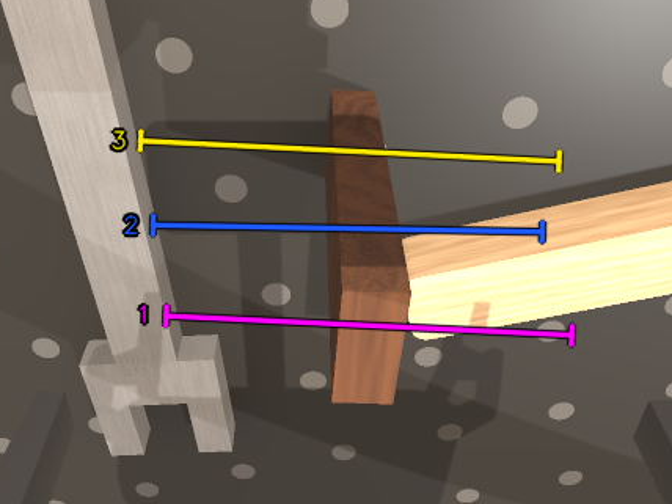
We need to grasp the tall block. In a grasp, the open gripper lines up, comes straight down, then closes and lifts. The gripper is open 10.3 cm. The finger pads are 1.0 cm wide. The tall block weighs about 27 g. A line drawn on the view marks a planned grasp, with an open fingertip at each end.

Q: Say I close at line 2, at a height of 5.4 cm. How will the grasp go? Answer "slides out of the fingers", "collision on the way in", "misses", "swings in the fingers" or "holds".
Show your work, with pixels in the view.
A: Open fingertips: (153, 225) and (542, 231)
Way in: clear.
The fingers overlap it by 4.5 cm from their tips.
Width at the pads: 1.4 cm
Once gripped, the pads press on it head-on.
Weight: about 27 g
Center of mass: (356, 220), 0.0 cm horizontally from the middle of where it's gripped
The pads can hold that.
Answer: holds
